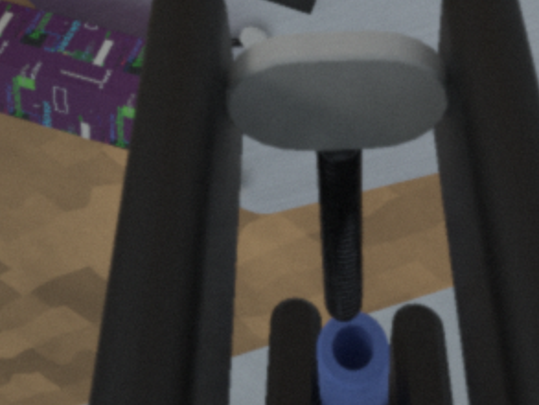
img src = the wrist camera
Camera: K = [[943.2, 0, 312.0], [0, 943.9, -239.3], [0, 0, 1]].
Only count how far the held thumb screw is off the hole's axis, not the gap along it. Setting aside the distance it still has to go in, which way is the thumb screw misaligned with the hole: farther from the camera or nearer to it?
Farther

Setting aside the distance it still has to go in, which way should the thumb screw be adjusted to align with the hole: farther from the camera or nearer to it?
Nearer

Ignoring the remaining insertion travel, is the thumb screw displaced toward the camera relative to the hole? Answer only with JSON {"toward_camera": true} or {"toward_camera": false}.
{"toward_camera": false}

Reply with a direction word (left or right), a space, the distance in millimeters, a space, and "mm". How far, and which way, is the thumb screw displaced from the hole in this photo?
left 0.8 mm

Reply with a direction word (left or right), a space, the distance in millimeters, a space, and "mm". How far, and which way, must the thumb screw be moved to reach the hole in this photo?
right 0.8 mm

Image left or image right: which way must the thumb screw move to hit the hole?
Image right
